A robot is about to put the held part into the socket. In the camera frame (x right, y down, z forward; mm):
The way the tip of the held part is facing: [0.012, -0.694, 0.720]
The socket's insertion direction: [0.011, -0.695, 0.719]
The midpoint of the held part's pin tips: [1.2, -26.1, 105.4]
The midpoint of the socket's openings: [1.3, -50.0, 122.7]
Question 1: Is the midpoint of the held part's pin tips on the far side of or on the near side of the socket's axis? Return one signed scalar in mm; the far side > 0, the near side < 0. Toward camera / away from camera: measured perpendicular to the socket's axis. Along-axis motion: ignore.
+5.2
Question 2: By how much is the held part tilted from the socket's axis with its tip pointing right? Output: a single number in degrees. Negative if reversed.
0.0
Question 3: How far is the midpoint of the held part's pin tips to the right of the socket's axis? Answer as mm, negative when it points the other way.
+0.2
